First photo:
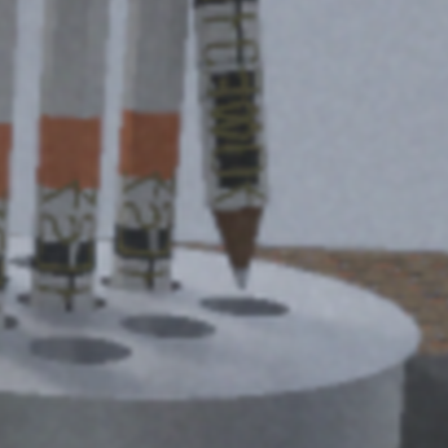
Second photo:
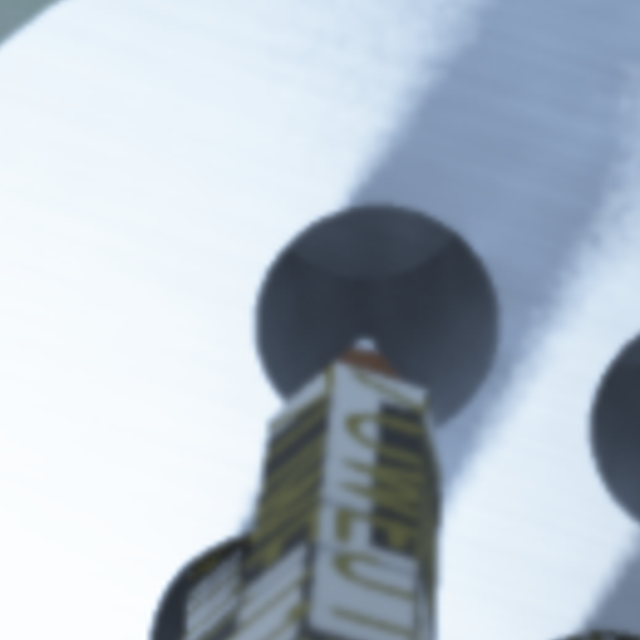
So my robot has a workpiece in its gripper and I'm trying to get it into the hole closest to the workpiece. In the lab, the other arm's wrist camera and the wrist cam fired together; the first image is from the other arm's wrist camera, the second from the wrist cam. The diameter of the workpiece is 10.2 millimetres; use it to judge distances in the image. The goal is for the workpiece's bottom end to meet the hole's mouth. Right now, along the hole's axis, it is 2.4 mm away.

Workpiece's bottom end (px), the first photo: (241, 289)
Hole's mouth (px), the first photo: (244, 306)
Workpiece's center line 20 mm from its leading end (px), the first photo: (234, 163)
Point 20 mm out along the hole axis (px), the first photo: (254, 180)
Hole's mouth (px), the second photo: (376, 325)
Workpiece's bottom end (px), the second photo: (363, 348)
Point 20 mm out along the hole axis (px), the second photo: (382, 419)
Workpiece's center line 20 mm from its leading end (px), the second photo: (351, 499)
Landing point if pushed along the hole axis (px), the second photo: (363, 337)
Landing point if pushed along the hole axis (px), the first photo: (240, 304)

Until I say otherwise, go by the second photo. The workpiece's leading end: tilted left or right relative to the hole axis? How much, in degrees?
2.8° right

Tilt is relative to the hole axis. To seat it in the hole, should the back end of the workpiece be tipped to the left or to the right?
right

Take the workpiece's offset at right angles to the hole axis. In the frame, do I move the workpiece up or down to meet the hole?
up

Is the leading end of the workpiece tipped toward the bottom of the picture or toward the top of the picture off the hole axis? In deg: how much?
8.6° up

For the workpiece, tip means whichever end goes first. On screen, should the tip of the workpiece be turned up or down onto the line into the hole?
down
